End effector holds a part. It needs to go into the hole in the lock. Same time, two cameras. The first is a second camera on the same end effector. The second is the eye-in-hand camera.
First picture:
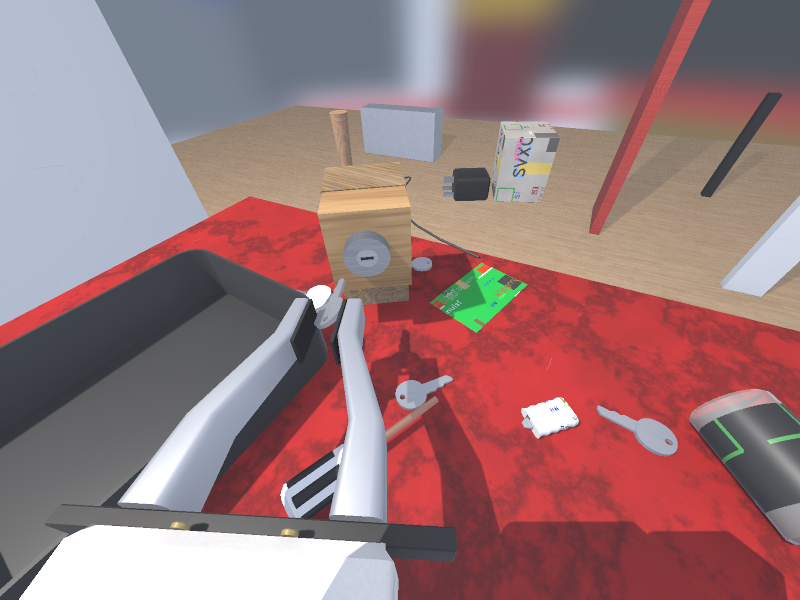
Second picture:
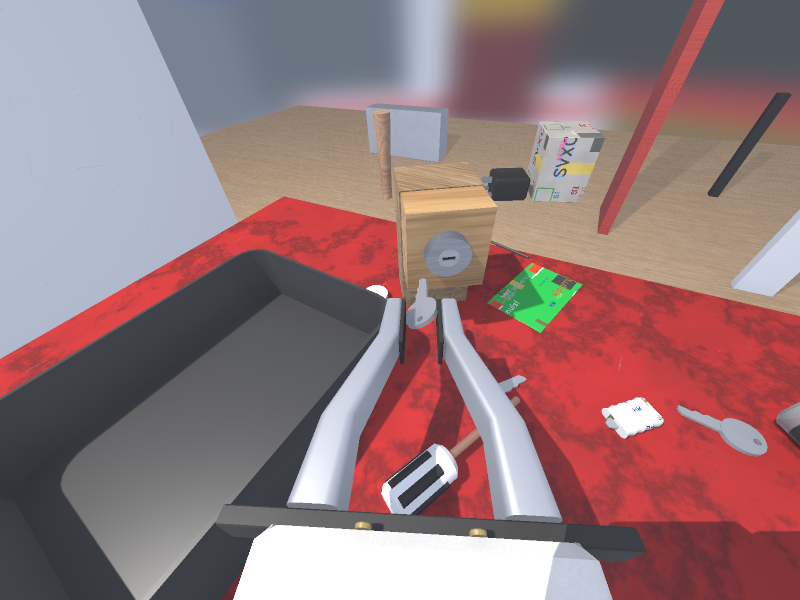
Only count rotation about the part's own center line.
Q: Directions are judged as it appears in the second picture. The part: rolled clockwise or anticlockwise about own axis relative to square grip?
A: Anticlockwise
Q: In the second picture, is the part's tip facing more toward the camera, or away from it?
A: Away
